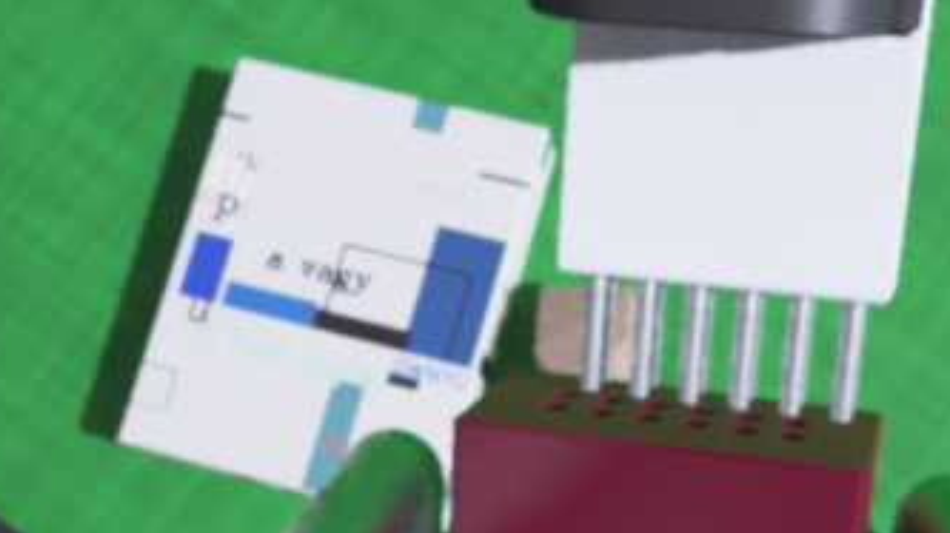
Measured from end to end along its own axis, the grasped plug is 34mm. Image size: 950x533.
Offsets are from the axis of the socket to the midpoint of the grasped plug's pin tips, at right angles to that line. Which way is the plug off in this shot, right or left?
It's off to the right.

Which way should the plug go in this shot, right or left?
It should go left.

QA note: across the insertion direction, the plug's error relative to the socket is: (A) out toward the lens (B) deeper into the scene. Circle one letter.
A

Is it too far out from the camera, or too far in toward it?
Too far in toward the camera, 5.1 mm.

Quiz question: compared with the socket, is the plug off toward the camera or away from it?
Toward it

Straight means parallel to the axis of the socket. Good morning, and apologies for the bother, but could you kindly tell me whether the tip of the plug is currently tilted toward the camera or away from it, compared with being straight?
Toward

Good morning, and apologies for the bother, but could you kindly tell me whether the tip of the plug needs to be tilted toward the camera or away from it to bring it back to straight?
Away

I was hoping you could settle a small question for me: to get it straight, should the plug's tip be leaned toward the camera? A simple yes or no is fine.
No
